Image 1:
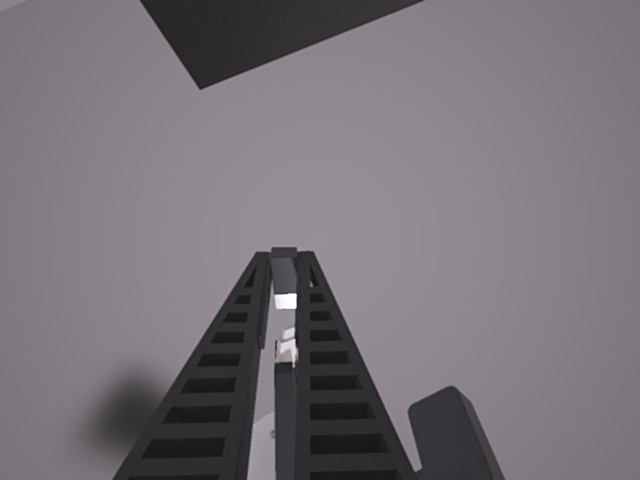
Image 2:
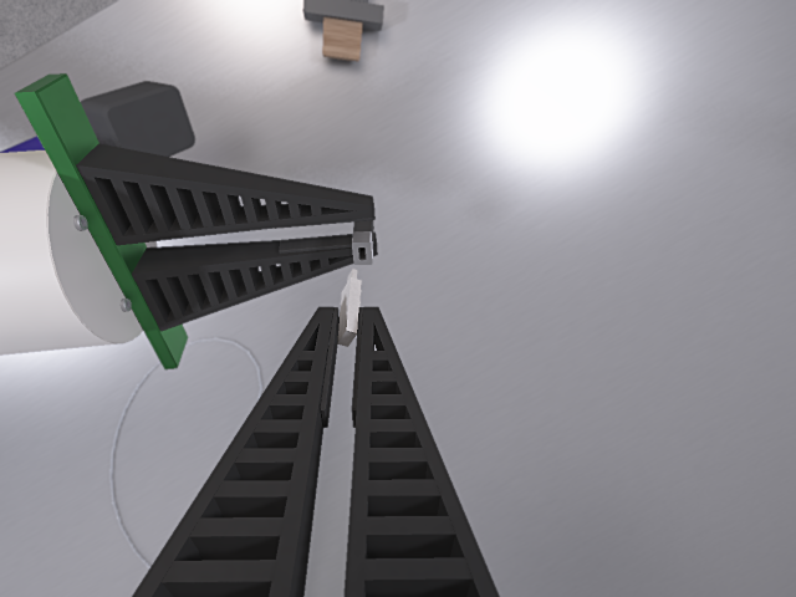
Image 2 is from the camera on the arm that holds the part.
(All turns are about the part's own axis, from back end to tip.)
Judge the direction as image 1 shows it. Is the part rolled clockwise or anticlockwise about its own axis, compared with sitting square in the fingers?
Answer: Anticlockwise
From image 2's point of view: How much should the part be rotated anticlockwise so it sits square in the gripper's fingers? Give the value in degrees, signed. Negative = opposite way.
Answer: +26
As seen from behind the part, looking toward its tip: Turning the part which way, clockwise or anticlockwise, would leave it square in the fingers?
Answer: Anticlockwise
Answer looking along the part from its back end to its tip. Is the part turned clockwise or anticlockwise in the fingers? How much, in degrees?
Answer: 26° clockwise
